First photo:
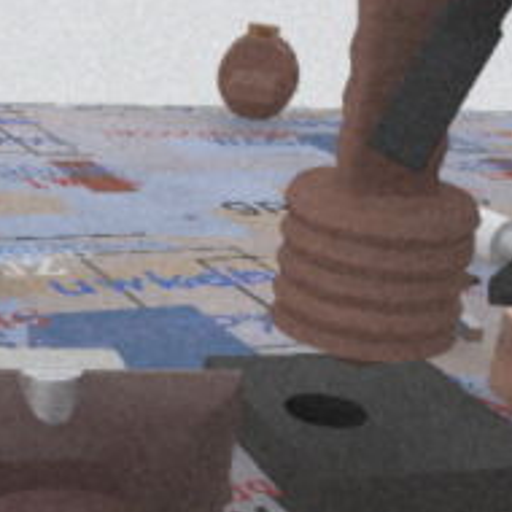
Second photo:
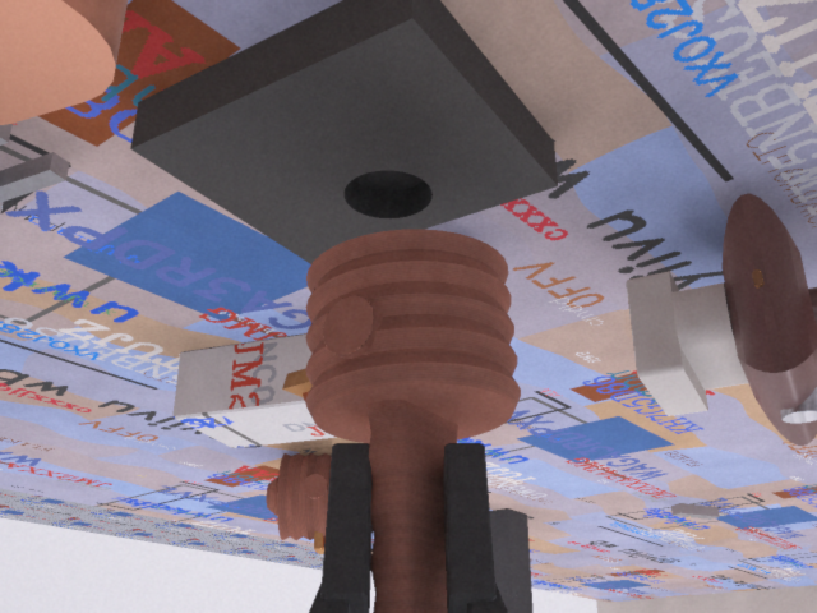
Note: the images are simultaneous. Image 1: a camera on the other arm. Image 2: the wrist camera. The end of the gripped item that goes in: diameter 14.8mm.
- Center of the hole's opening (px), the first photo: (326, 410)
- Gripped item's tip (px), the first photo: (356, 355)
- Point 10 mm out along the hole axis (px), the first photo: (334, 358)
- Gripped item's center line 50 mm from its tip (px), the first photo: (407, 54)
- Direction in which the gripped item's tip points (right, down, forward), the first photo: [-0.09, 0.87, 0.48]
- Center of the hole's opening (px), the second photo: (388, 195)
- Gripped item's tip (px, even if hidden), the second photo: (406, 247)
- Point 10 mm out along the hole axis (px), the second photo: (387, 246)
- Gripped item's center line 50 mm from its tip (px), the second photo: (421, 564)
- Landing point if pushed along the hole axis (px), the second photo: (406, 183)
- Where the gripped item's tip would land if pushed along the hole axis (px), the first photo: (345, 420)
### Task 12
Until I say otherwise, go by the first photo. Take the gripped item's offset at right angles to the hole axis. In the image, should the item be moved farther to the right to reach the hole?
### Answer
No
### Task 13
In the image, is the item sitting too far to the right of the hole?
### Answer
Yes
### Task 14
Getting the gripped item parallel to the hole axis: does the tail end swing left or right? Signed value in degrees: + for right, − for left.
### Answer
1
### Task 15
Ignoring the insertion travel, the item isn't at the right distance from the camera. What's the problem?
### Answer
It's too close to the camera.
